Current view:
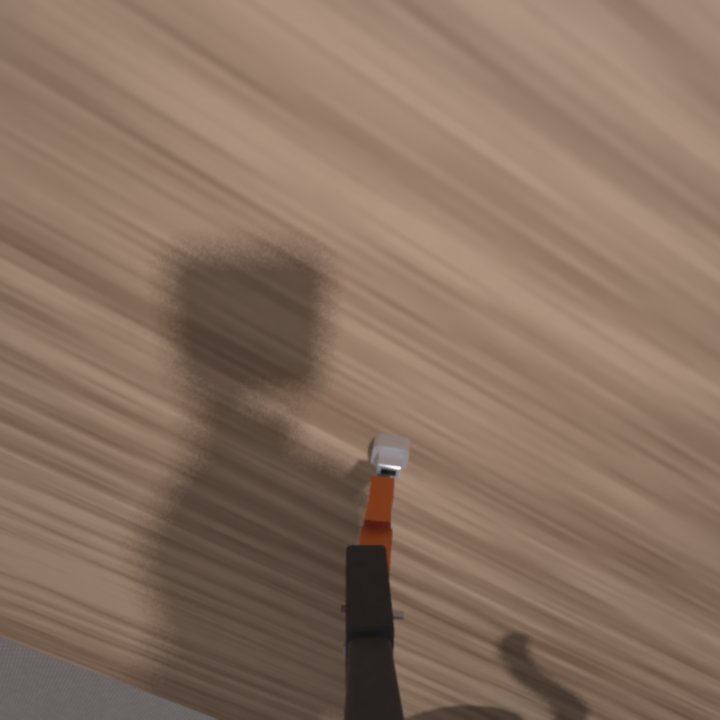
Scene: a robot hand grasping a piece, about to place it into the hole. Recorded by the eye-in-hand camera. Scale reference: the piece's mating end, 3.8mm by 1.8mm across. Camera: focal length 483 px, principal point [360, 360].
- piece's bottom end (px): [383, 476]
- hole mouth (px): [388, 472]
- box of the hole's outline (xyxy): [380, 468, 395, 476]
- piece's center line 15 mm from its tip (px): [379, 510]
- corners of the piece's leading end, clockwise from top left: [377, 473], [390, 474], [390, 479], [377, 478]
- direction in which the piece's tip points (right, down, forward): [0.11, -0.36, 0.93]
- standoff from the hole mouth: 1.8 mm
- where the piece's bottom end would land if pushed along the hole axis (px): [384, 471]
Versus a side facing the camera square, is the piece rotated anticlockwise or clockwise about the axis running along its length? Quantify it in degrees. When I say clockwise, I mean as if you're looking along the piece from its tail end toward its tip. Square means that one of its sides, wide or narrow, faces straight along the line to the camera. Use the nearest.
anticlockwise, 4°
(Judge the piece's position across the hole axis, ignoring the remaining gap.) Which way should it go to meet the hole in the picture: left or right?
Right
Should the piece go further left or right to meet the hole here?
right
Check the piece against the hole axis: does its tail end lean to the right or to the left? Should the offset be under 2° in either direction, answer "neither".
neither
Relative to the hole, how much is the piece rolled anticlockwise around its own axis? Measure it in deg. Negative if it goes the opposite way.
6
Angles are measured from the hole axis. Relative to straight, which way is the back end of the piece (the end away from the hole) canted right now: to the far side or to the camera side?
Camera side
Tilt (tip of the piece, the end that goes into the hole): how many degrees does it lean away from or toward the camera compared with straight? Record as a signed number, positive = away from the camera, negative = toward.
12°
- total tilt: 12°
